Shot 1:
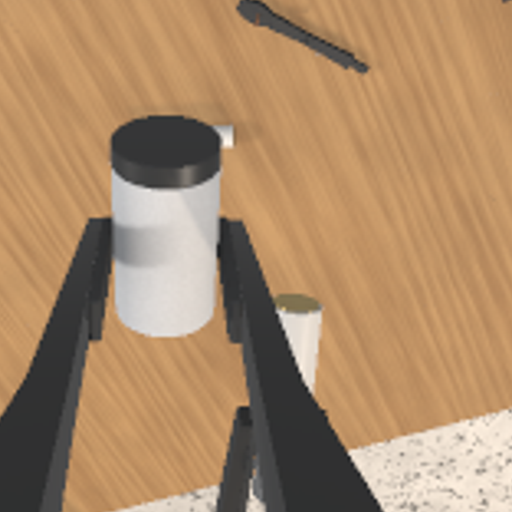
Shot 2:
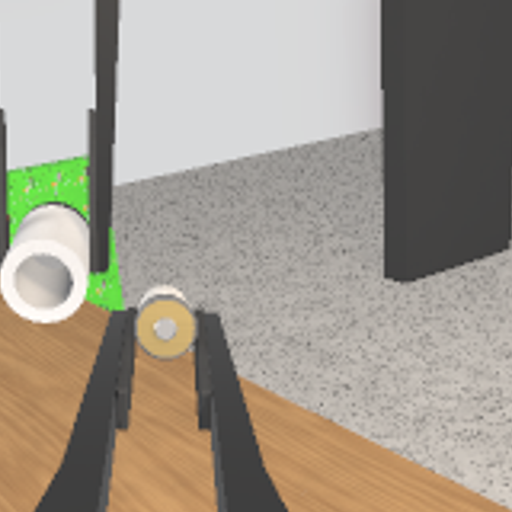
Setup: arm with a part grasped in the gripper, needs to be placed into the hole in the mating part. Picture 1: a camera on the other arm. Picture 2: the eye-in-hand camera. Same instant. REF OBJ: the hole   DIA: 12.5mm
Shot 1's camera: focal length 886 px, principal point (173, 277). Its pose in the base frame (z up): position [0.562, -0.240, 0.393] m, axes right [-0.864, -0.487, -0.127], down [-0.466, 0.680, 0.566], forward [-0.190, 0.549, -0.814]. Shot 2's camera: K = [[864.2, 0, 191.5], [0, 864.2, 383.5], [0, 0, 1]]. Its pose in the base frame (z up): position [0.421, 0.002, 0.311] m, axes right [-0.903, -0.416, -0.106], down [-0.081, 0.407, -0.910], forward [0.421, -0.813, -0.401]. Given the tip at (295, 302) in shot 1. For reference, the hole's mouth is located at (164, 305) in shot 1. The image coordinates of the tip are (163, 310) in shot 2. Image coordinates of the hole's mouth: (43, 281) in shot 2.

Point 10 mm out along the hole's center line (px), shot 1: (164, 345)
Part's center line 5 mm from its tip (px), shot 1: (293, 326)
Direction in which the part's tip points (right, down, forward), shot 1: [0.04, -0.94, -0.35]
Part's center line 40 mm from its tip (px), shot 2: (165, 326)
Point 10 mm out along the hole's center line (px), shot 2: (39, 297)
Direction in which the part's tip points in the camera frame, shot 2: [-0.04, -0.15, 0.99]
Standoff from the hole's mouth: 3.1 mm
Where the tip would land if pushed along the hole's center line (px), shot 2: (163, 305)
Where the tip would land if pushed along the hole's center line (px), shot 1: (297, 289)

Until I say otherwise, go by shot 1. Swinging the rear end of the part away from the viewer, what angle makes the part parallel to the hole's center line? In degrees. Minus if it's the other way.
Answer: 16

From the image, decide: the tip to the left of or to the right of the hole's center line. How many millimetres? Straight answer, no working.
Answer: Right, 25.0 mm

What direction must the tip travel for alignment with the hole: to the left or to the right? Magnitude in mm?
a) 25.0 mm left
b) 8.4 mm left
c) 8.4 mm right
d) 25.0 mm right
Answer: a

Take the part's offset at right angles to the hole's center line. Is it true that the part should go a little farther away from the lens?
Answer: No

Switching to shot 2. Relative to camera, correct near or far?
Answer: Near
